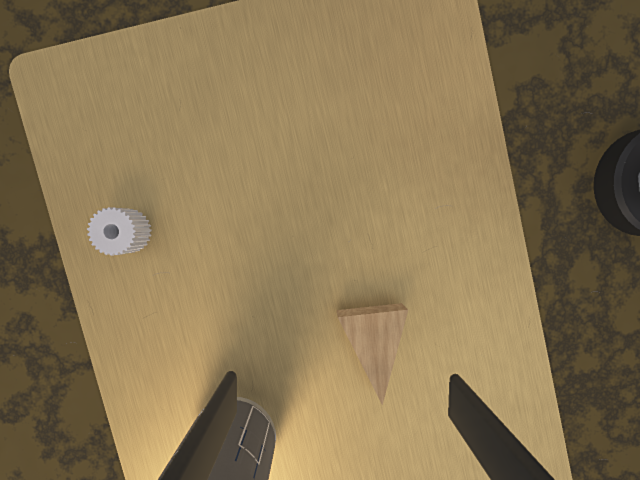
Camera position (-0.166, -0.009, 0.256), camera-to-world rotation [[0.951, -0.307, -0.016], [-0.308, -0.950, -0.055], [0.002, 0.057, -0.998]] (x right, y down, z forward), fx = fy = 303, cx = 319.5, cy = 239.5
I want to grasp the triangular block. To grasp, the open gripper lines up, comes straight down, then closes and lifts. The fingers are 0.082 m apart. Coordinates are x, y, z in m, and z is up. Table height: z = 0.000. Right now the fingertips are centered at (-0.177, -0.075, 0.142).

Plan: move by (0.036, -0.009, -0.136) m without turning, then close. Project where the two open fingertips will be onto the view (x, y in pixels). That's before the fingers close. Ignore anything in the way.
(325, 298) and (423, 299)

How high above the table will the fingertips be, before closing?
0.006 m

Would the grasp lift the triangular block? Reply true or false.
false

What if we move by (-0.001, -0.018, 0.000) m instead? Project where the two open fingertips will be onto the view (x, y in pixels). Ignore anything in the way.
(249, 434) and (457, 437)

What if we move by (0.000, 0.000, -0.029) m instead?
(253, 359) and (422, 361)

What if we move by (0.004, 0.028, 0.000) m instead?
(224, 322) and (436, 324)

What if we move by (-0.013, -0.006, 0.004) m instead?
(206, 423) and (422, 426)

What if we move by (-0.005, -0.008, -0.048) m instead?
(257, 359) and (405, 361)

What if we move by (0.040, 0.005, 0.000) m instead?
(331, 348) and (542, 351)

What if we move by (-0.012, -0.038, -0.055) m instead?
(265, 406) and (406, 407)
